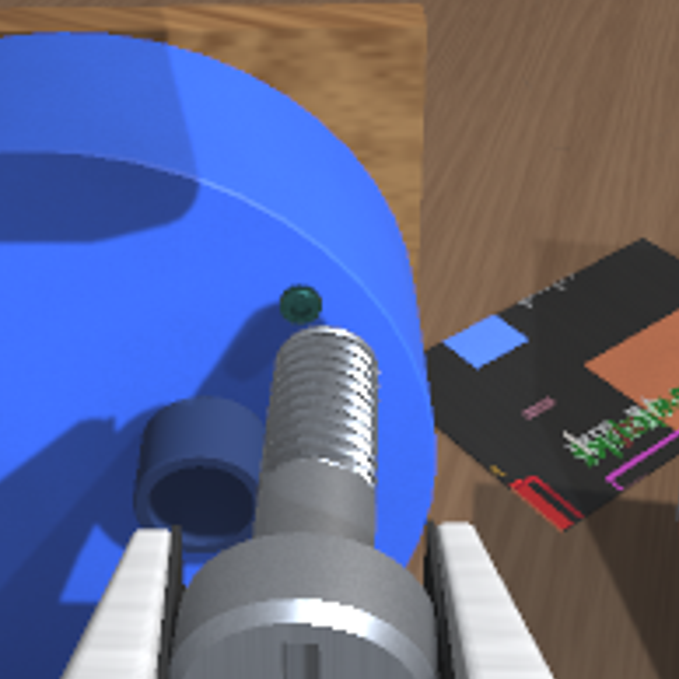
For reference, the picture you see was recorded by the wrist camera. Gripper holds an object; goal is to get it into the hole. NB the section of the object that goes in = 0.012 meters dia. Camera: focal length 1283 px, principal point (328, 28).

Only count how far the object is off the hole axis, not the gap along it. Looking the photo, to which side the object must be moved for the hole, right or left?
Left
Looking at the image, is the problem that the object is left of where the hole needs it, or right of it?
It's right of it.
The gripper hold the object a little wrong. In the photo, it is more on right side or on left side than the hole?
Right side
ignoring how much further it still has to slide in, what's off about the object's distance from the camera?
it's too close
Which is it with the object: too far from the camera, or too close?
Too close to the camera, 29.1 mm.
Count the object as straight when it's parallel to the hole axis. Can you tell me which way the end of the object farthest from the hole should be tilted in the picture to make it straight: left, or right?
Right
